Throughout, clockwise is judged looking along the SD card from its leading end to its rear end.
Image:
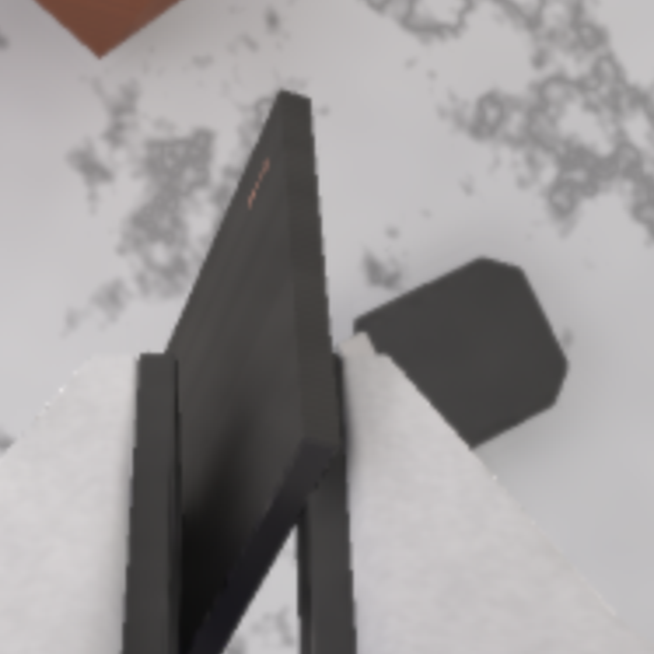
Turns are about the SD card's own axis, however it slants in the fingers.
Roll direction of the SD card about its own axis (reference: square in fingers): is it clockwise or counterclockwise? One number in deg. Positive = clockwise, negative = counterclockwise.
-20
